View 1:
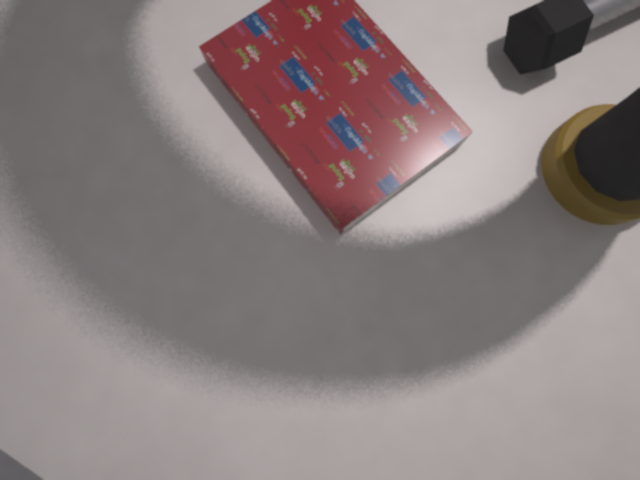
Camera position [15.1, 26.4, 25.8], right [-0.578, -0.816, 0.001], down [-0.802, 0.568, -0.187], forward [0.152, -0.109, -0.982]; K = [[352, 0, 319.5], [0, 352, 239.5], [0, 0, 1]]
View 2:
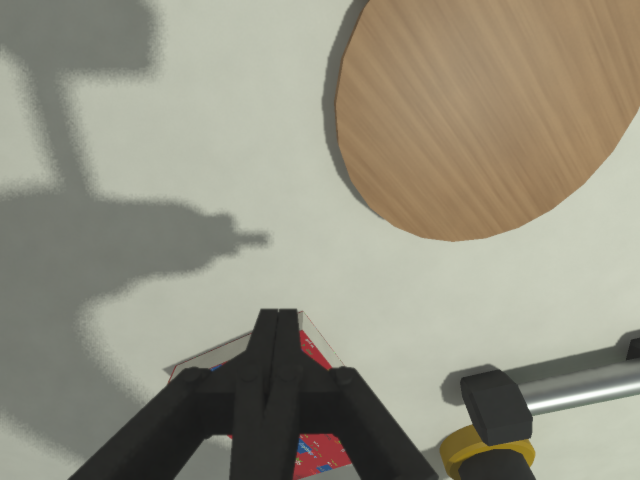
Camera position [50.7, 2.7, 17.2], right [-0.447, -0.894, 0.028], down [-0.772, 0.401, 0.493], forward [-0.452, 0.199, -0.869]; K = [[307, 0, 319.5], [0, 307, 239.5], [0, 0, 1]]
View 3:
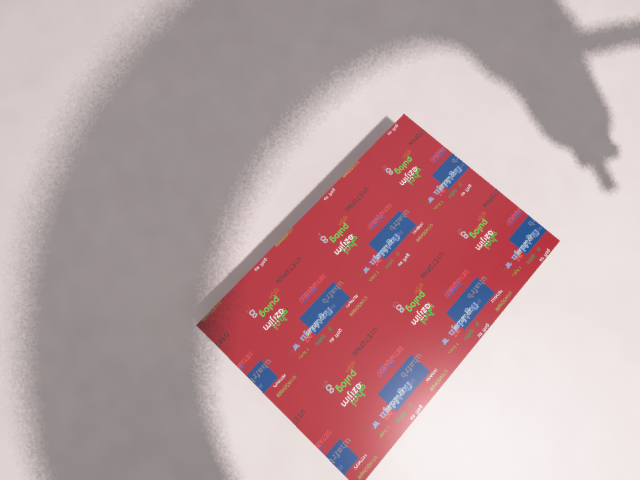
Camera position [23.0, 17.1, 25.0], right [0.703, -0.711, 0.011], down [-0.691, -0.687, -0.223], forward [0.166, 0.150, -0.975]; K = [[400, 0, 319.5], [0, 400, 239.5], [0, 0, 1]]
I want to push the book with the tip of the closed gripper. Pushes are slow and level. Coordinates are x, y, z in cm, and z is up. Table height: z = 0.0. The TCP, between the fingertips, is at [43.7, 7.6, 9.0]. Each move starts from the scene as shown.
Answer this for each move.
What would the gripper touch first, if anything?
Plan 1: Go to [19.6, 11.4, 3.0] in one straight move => Nothing
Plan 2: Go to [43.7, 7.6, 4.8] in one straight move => Nothing
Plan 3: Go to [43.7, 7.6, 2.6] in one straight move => Nothing
